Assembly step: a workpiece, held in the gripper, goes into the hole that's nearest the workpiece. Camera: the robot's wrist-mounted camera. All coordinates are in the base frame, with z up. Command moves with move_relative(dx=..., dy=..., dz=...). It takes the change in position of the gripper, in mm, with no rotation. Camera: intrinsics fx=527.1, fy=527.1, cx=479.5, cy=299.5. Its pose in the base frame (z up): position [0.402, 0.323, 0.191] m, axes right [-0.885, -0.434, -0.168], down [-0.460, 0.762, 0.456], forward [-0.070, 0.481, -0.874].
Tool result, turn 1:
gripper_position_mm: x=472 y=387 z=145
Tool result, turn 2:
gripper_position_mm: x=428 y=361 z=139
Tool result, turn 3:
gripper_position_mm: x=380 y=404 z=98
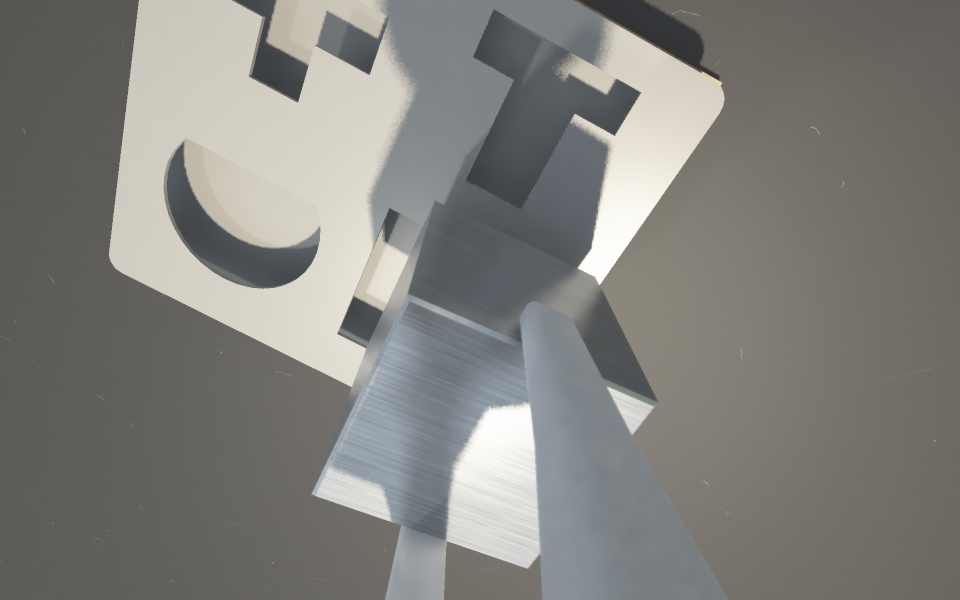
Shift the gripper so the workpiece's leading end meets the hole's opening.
move_relative(dx=13, dy=19, dz=-17)
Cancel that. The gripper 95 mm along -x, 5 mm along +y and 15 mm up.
move_relative(dx=-95, dy=5, dz=15)
